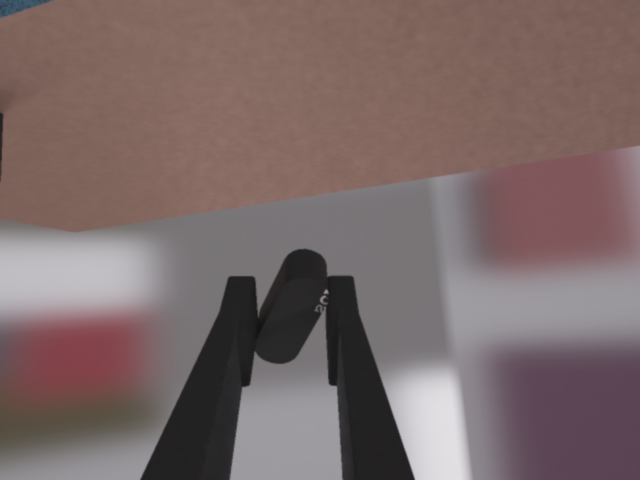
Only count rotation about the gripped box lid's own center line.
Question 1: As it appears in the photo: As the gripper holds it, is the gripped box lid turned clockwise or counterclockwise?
clockwise
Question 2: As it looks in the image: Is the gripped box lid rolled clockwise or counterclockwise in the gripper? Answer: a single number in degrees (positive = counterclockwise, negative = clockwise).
-23.8
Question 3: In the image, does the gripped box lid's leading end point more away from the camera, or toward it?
away
